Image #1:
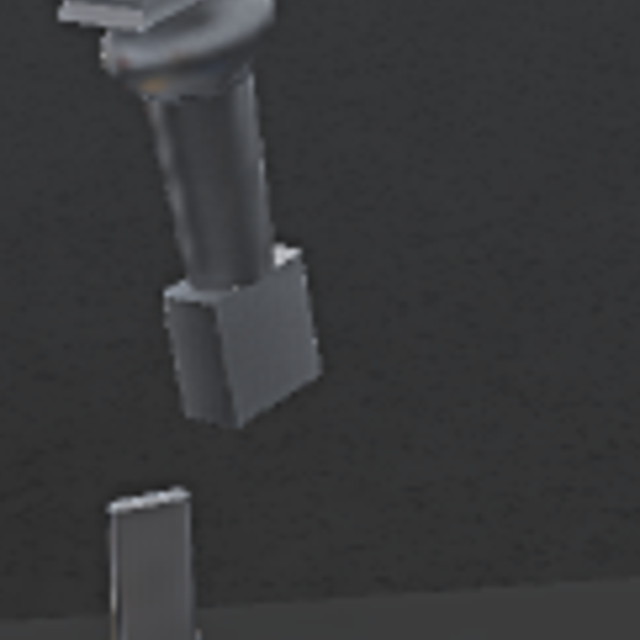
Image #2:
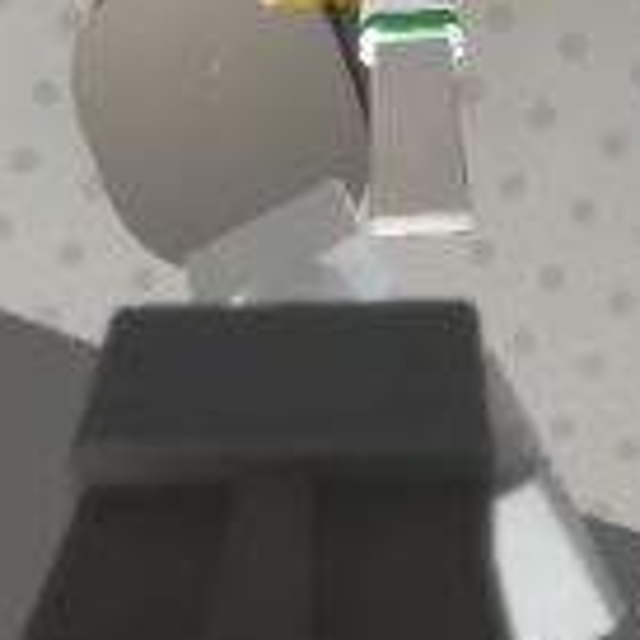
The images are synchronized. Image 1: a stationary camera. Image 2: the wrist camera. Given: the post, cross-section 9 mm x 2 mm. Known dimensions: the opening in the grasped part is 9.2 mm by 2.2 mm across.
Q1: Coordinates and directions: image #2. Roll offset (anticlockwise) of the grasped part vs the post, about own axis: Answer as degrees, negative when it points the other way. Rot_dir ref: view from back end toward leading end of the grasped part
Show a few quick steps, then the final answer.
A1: Across its leading end, its midline runs from [203, 292] to [357, 211]
Matched to the post, that would run from [192, 260] to [366, 243]
So it's rolled about 24° anticlockwise
So: 24
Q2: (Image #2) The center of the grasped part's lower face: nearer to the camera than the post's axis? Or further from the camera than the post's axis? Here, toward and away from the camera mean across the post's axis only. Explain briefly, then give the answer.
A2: Image #2: leading end at [280, 252], post at [421, 228]
Image #1: leading end at [254, 397], post at [147, 497]
Let g be the gap along the axis, d the offset away from image #2's camera, and s the offset to the right in image #2
s ≈ -11.7 mm
In image #2 it looks 1.4 mm out along the axis: 0.39 g + 0.92 d + 0.08 s = 1.4
In image #1 it looks 9.6 mm out along the axis: 0.94 g + 0.32 d - 0.1 s = 9.6
Solving: g = 9.5 mm, d = -1.5 mm
So: nearer
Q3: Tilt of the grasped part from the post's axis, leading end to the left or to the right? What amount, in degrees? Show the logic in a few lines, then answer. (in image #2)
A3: Leading end at [280, 252]
10 mm back along its center line: [291, 298]
If it were straight, that would be at [273, 304]
The difference has a component of 18.2 px to the right
At about 13.16 px/mm, that's 18.2 / 13.16 = 1.4 mm
Its back end leans asin(1.4 / 10) = 8° that way, so its leading end points to the left
So: left, 8°
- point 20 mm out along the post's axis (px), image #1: [135, 310]
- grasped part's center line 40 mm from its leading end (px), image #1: [188, 33]
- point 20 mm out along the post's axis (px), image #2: [426, 330]
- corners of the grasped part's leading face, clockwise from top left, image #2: [182, 256], [337, 174], [377, 247], [224, 328]
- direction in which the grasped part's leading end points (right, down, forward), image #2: [-0.13, -0.22, 0.97]
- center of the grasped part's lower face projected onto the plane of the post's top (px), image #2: [285, 208]
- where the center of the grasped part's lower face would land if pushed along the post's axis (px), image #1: [258, 484]
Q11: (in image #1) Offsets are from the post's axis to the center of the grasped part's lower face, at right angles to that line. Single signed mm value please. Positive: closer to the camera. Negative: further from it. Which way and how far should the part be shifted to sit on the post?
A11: 2.4
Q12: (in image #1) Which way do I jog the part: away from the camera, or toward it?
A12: toward
